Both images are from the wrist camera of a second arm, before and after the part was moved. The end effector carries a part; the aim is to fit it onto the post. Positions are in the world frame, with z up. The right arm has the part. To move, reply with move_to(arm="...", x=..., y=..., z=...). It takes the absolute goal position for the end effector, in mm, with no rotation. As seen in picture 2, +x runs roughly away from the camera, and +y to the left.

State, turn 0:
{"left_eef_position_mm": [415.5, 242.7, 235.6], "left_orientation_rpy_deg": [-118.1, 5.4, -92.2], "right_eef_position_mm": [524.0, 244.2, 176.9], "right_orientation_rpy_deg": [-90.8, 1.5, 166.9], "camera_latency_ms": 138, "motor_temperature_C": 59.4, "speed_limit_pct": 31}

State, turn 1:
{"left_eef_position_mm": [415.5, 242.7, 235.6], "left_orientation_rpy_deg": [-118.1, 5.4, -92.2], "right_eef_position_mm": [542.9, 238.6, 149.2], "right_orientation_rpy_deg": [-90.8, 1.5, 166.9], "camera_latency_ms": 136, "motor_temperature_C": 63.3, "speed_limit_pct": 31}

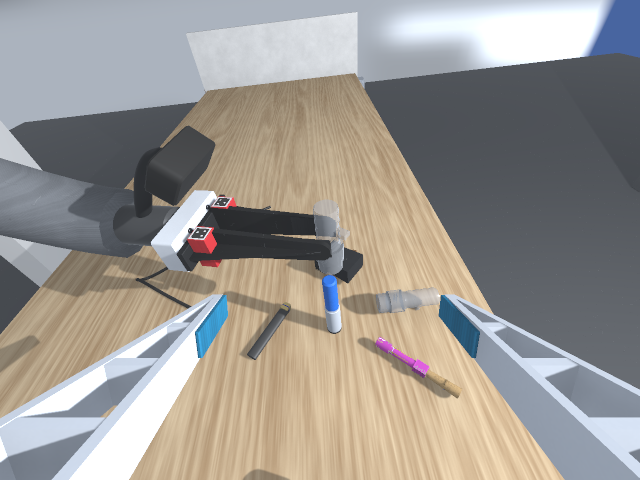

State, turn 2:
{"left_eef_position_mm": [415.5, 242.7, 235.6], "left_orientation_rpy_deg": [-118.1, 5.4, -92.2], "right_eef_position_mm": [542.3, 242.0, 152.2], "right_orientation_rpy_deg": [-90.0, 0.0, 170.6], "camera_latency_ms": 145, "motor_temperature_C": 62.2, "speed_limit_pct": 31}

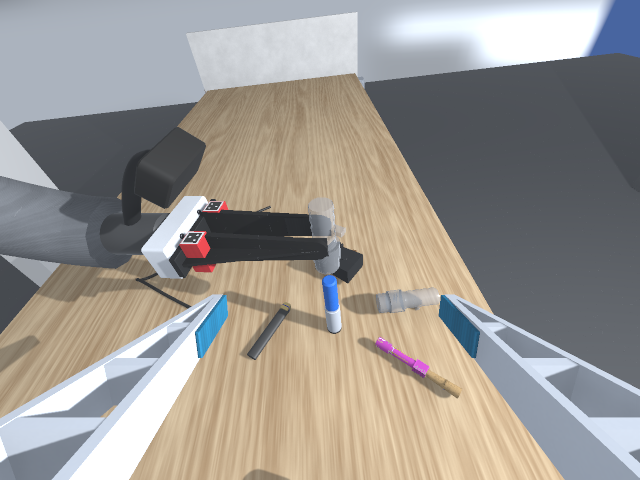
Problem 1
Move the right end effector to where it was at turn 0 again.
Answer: move_to(arm="right", x=524.0, y=244.2, z=176.9)
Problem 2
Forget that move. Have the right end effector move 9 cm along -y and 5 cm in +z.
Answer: move_to(arm="right", x=542.3, y=152.0, z=202.2)
